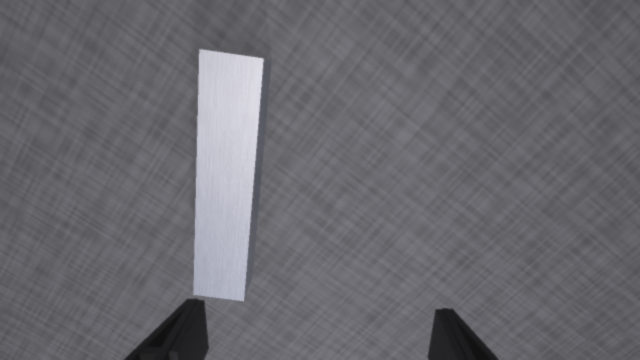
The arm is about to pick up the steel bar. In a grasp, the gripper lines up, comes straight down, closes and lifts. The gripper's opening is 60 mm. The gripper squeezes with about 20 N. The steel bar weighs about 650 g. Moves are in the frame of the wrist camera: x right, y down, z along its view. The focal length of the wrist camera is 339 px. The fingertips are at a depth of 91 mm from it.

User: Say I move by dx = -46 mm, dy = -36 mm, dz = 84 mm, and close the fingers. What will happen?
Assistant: It's held firmly, and lifts cleanly.

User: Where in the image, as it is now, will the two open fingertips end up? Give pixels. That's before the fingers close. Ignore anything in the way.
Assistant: (172, 185) and (288, 189)

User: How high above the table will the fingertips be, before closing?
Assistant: 16 mm

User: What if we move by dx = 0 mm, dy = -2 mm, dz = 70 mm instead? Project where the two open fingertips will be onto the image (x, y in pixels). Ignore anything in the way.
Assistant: (256, 256) and (382, 261)

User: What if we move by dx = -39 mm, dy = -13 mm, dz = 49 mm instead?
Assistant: (151, 242) and (296, 248)
